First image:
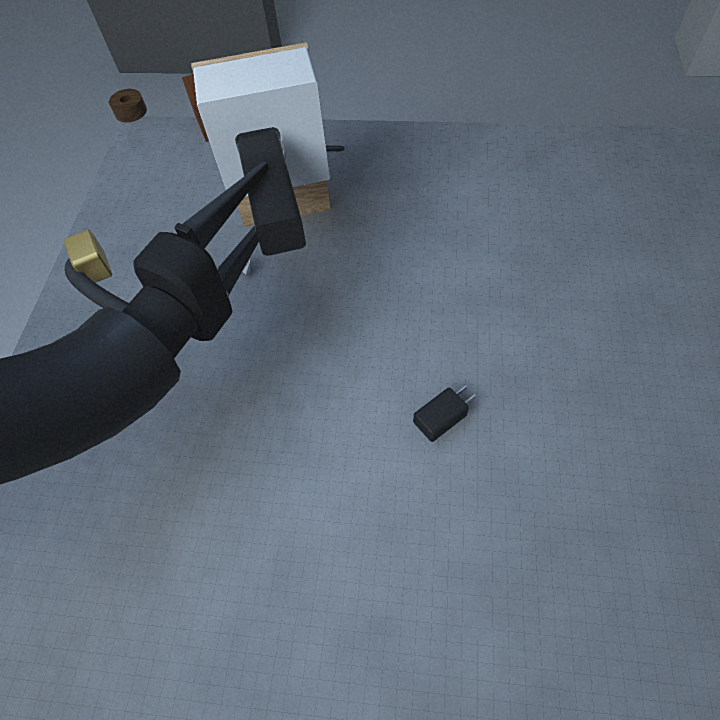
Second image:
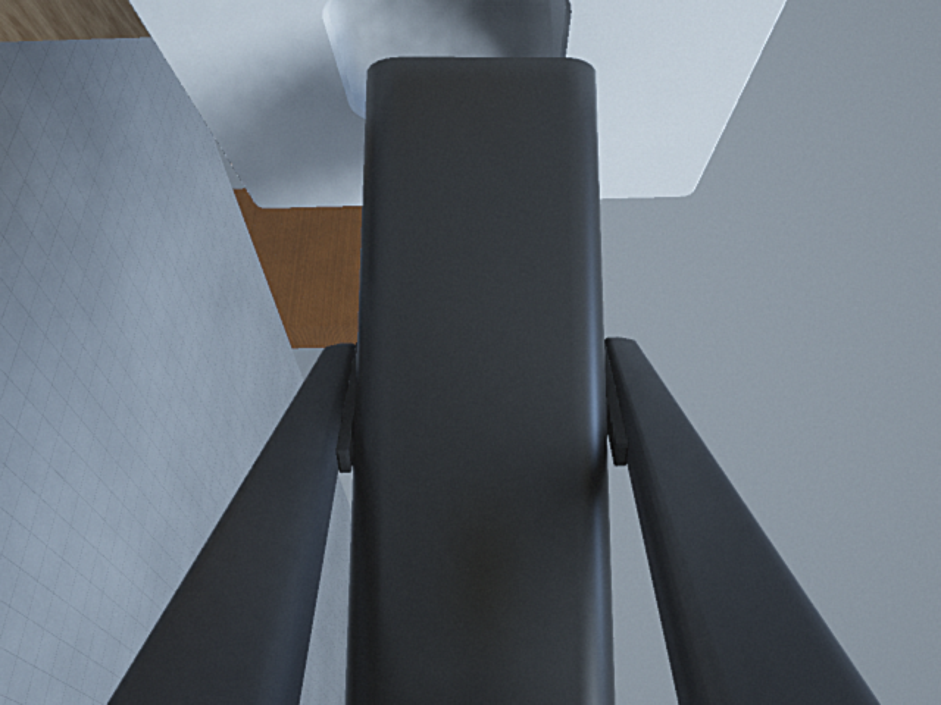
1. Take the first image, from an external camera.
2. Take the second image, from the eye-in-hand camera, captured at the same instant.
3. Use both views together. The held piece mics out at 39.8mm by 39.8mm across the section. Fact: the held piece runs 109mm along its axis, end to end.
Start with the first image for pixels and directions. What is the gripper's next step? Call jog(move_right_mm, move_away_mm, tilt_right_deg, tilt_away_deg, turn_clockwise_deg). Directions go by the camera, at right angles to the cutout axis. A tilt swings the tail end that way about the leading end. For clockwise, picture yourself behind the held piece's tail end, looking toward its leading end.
jog(0.9, 5.6, -2, -1, -1)
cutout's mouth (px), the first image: (261, 149)
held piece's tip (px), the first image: (261, 153)
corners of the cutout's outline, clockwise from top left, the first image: (234, 135), (278, 126), (286, 162), (244, 170)
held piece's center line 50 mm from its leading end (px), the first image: (269, 189)
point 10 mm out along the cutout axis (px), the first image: (262, 156)
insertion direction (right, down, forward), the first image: [-0.21, -0.84, 0.50]
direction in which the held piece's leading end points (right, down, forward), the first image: [-0.25, -0.84, 0.48]
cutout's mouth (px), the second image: (451, 62)
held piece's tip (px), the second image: (481, 116)
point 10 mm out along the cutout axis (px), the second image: (452, 108)
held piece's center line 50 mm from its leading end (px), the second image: (481, 374)
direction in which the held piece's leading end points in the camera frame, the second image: [0.00, -0.97, 0.22]
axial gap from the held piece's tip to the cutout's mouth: 12.3 mm
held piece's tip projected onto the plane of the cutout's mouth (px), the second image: (480, 59)
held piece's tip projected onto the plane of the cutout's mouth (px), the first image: (259, 144)
